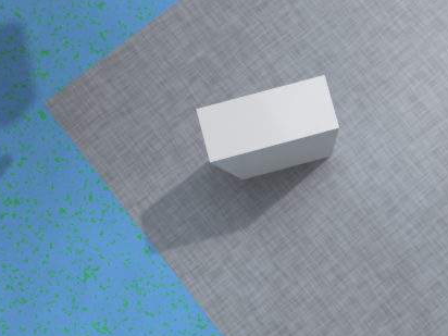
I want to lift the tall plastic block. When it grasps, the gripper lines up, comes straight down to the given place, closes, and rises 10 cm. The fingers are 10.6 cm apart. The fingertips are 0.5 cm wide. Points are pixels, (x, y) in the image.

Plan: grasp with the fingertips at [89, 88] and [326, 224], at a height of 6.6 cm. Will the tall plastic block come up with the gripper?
No.
